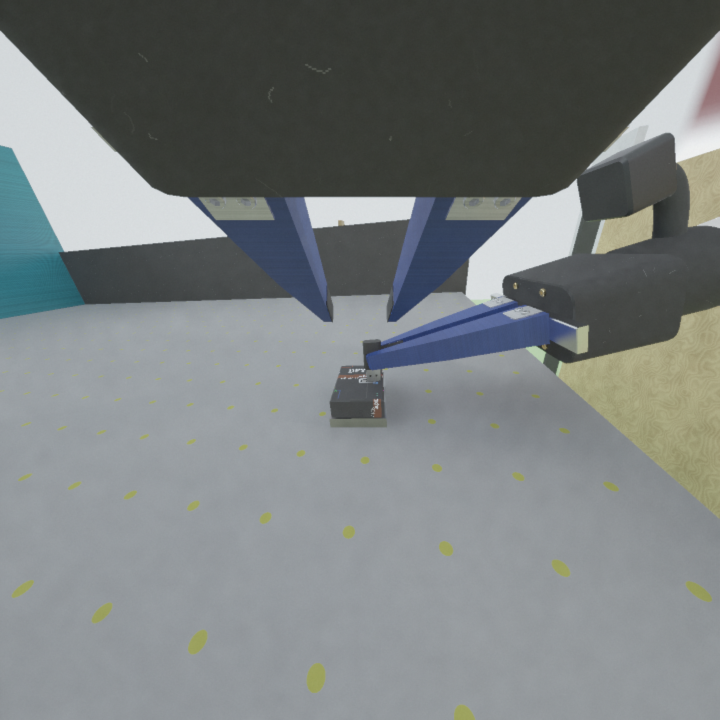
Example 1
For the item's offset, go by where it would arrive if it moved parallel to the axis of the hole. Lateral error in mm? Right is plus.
5.3 mm
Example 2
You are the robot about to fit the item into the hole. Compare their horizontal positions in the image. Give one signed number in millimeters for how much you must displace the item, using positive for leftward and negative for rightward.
+5.3 mm
